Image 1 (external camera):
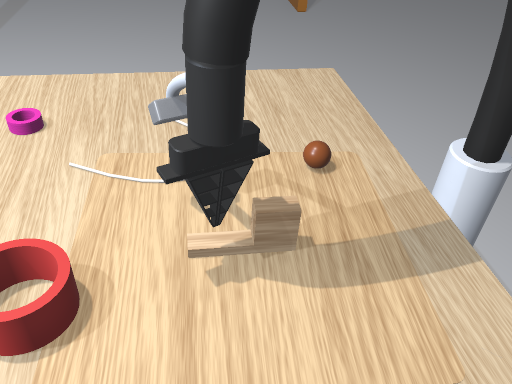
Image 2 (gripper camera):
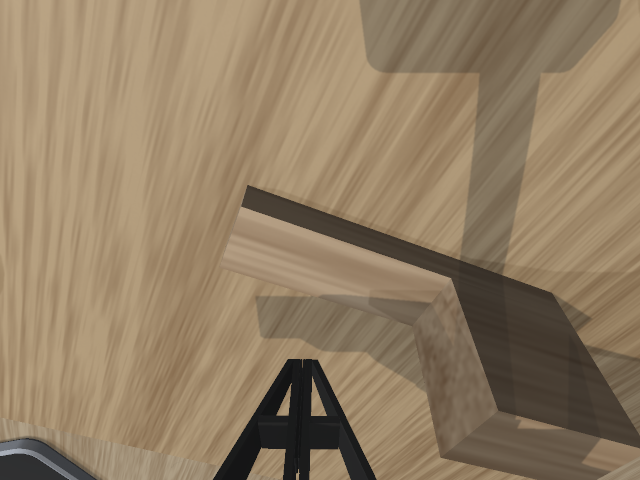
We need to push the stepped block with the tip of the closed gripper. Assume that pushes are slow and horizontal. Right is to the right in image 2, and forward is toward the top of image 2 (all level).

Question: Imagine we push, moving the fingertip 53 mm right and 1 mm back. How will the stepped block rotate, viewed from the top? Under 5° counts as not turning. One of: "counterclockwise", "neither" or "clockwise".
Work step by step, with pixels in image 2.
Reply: The push goes from (303, 367) to (493, 370).
In image 2, it goes mostly right.
The center of mass is at (463, 336). Projected to the push's height, it's at (481, 392).
The push's line passes above the center of mass.
Pushing right, above the center of mass, turns it clockwise.
Answer: clockwise

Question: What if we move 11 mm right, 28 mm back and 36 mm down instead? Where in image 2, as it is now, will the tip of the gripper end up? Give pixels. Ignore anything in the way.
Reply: (336, 332)

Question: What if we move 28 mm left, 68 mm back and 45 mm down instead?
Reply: (250, 375)

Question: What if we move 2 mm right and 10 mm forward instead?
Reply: (311, 342)
